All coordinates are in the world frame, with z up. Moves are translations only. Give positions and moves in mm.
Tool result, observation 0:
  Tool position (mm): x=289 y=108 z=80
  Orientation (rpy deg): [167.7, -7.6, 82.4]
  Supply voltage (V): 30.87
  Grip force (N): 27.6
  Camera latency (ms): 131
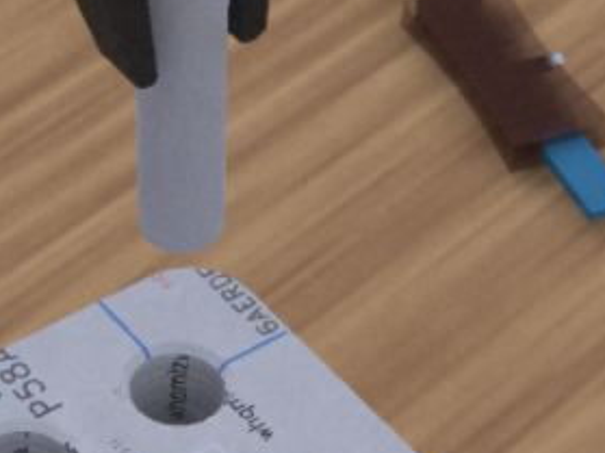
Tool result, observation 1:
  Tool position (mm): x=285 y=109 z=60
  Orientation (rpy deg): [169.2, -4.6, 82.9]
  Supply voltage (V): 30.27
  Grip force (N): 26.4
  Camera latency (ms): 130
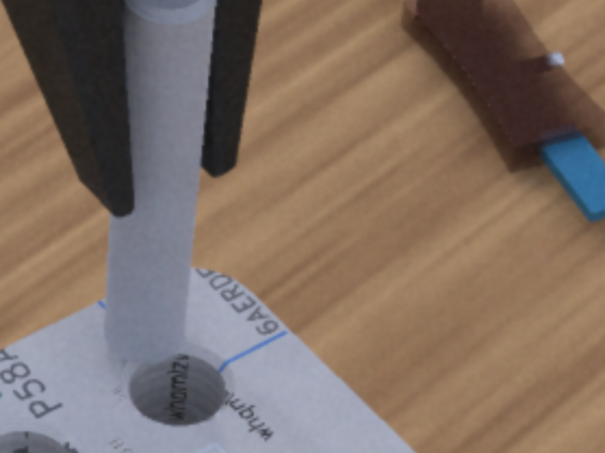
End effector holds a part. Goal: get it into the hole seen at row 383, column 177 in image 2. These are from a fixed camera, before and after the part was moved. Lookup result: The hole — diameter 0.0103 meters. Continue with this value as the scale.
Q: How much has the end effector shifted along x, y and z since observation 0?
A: x=-4 y=1 z=-20

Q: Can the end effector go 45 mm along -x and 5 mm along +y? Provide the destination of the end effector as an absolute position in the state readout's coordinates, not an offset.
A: x=240 y=114 z=60
